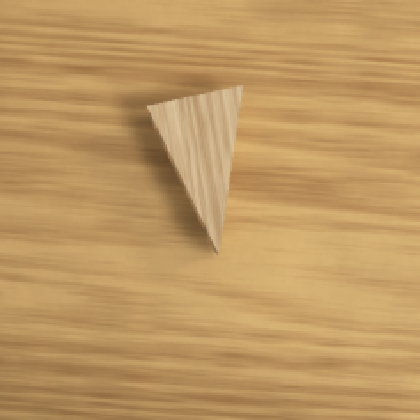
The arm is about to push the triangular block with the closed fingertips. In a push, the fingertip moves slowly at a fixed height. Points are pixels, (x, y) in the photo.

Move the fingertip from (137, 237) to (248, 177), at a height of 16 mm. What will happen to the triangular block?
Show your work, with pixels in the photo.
In the photo, it goes mostly right.
The center of mass is at (201, 154).
The push's line passes below the center of mass.
Pushing right, below the center of mass, turns it counterclockwise.
Answer: It slides, and turns counterclockwise by about 50° (seen from above).
